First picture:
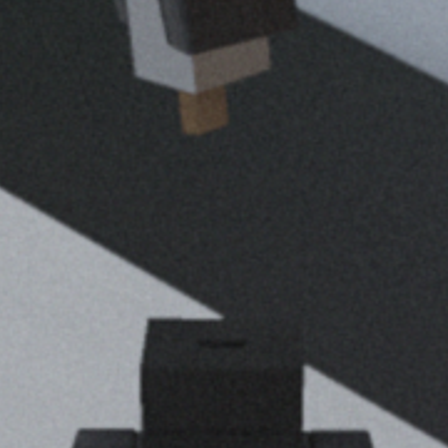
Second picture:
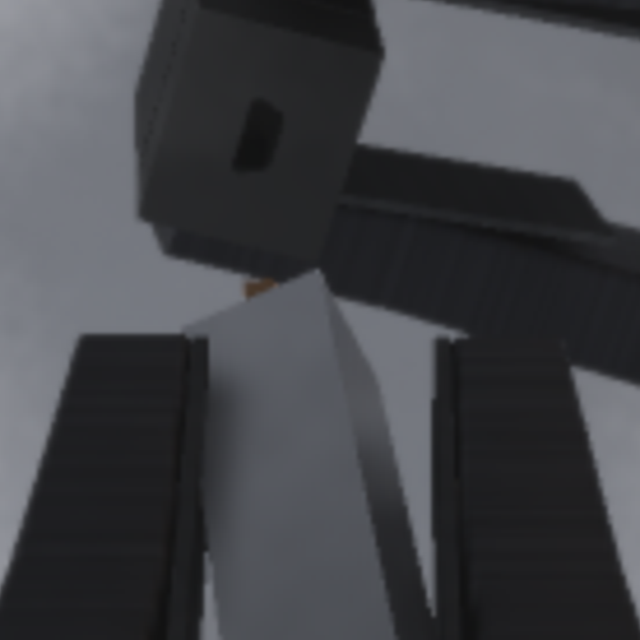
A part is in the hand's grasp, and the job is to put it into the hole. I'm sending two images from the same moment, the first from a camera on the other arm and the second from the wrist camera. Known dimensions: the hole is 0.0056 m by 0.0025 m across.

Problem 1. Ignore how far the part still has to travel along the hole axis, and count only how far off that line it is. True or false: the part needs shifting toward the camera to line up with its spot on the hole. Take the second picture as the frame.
True

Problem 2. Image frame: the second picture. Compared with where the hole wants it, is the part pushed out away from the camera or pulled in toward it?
Pushed out

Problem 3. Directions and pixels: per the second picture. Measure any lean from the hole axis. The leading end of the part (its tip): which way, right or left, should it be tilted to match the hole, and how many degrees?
Right, 2°

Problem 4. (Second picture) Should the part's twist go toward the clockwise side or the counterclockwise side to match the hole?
clockwise

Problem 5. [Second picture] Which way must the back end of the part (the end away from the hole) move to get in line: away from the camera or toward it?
Toward it

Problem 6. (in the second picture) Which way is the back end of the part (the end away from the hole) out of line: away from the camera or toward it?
Away from the camera

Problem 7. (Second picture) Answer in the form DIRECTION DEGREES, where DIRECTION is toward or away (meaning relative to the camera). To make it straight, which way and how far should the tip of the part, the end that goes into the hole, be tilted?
away 6
